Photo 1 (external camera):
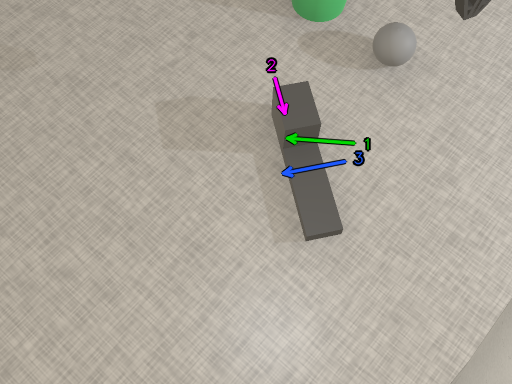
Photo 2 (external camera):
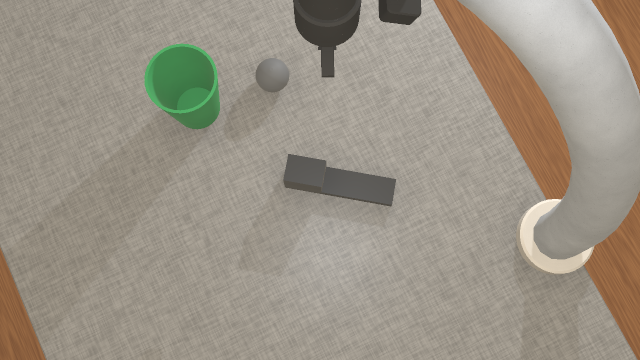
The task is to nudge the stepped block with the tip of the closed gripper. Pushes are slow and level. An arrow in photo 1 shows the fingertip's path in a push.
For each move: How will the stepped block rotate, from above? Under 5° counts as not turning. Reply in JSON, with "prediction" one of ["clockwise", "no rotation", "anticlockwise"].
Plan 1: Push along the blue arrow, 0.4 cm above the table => {"prediction": "clockwise"}
